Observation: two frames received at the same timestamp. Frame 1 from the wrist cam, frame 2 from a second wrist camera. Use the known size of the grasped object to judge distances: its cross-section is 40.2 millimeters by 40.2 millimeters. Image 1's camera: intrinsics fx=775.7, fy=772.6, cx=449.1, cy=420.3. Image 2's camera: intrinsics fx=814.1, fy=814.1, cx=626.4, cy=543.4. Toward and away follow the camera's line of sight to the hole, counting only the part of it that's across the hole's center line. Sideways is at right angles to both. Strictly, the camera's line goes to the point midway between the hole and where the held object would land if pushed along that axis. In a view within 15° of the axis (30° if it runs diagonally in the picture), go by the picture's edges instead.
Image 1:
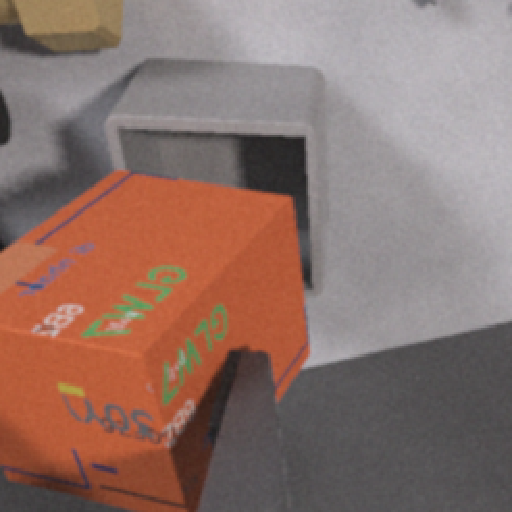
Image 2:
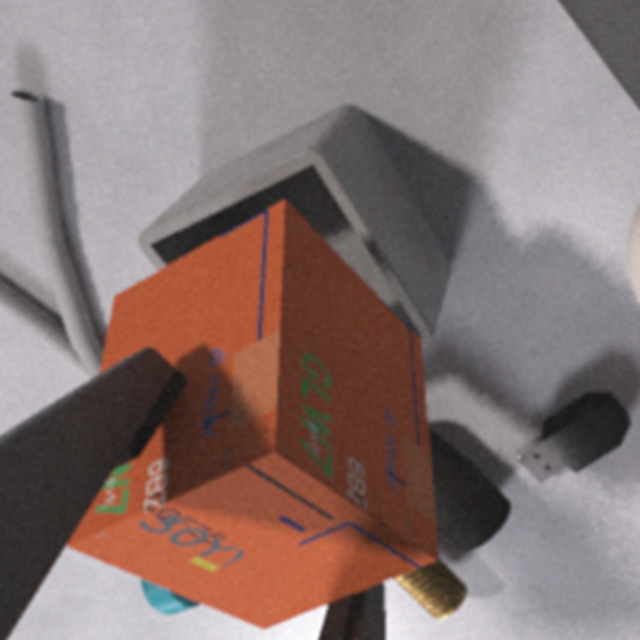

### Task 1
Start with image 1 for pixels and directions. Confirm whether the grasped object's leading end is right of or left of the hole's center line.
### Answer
right
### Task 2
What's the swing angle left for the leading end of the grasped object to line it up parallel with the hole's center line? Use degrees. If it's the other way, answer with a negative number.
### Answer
18.5
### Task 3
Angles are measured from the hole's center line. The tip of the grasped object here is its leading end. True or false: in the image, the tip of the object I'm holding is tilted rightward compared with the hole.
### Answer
True
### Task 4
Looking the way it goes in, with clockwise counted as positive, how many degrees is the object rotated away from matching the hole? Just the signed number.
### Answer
-3.0
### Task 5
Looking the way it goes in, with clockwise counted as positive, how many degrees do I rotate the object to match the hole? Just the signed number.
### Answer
+3.0
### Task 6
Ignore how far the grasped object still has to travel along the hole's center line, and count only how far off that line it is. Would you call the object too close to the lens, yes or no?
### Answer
No
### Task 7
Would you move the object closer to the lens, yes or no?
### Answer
Yes
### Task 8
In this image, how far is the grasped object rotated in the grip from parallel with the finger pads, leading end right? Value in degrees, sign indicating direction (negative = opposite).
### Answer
18.5
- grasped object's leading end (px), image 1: (220, 266)
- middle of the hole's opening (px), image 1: (223, 215)
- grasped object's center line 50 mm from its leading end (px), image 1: (87, 404)
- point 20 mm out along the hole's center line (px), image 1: (210, 259)
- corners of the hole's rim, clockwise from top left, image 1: (116, 127), (305, 136), (312, 290), (150, 286)
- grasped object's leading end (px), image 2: (278, 318)
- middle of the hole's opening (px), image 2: (292, 293)
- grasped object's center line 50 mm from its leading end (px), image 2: (270, 524)
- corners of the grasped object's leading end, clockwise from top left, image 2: (114, 294), (285, 197), (421, 338), (273, 410)
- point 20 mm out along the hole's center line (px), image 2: (266, 335)
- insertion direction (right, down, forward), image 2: [-0.05, -0.66, 0.75]
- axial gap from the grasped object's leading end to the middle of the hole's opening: 17.6 mm
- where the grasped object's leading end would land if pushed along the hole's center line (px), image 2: (300, 282)
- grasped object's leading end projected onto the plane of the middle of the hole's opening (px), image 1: (230, 227)
